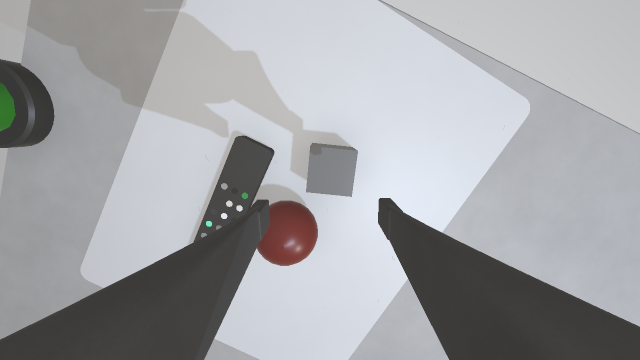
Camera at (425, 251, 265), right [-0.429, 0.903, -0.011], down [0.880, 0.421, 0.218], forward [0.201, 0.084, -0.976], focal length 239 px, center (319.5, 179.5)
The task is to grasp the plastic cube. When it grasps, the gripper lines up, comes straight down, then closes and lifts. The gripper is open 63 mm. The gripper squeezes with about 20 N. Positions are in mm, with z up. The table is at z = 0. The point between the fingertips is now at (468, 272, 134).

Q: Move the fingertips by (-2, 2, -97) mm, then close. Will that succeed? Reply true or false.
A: true

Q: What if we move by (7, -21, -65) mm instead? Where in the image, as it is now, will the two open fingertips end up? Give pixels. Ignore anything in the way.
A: (260, 182) and (334, 181)

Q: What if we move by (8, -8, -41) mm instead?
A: (267, 198) and (350, 197)

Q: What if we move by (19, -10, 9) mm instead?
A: (236, 240) and (349, 239)

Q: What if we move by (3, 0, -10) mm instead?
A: (271, 210) and (372, 209)
